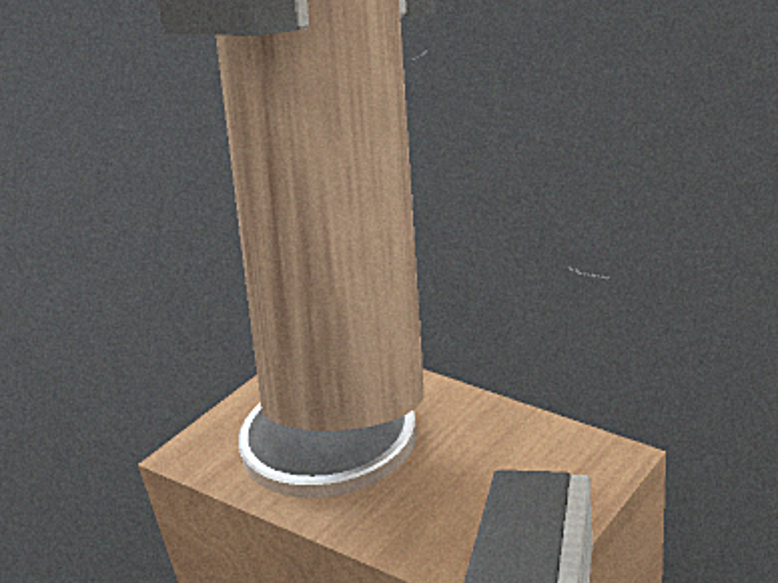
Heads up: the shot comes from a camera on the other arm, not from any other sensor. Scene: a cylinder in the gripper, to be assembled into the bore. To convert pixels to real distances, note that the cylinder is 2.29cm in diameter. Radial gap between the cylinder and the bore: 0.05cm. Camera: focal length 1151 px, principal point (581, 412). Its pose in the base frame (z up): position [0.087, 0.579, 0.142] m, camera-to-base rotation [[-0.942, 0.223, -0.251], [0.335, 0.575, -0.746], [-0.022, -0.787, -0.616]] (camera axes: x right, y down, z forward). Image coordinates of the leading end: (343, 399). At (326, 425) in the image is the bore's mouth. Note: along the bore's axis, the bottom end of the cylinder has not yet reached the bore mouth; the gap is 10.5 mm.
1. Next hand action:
Tilt the cylinder's tail end 5° to the left and 15° toward the viewer, pivoting on its leading end. Shift the cylinder 3.1 mm to the left and 8.5 mm away from the viewer. Then slide it straight in.

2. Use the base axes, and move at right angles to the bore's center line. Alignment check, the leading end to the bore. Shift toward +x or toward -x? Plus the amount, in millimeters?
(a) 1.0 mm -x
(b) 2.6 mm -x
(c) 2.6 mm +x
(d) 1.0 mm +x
c

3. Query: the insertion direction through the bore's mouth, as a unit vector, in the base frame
[0.00, 0.00, -1.00]

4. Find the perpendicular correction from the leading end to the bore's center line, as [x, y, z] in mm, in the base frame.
[2.6, -8.7, 0.0]

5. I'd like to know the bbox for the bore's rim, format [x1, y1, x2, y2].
[247, 379, 404, 476]

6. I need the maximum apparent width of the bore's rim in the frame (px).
159 px

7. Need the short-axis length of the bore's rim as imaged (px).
94 px

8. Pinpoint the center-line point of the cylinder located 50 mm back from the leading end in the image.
(309, 33)

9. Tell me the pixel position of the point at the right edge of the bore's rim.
(403, 410)

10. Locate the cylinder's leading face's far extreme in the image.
(336, 373)

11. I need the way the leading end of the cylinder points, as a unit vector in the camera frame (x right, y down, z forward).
[0.01, 0.93, 0.38]

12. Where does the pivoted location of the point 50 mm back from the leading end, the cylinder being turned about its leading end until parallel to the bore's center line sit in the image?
(279, 58)

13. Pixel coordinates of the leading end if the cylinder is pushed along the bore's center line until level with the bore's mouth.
(354, 455)
